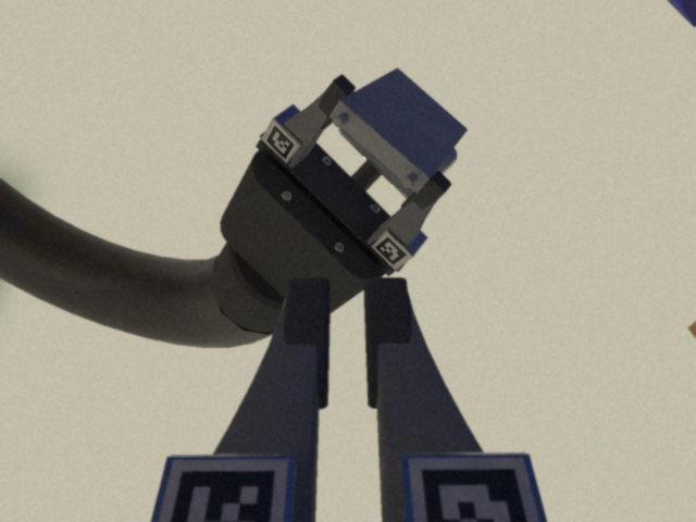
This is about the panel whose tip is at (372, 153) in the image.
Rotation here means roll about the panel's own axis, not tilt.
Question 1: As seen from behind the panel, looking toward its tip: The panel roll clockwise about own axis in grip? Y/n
Yes
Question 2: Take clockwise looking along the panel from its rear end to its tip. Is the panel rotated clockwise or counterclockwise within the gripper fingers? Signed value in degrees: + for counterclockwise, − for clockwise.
-4
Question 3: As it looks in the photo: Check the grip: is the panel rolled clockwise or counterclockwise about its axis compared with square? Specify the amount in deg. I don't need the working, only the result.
4 degrees counterclockwise
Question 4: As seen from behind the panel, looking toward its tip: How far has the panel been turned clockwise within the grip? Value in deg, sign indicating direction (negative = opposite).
4
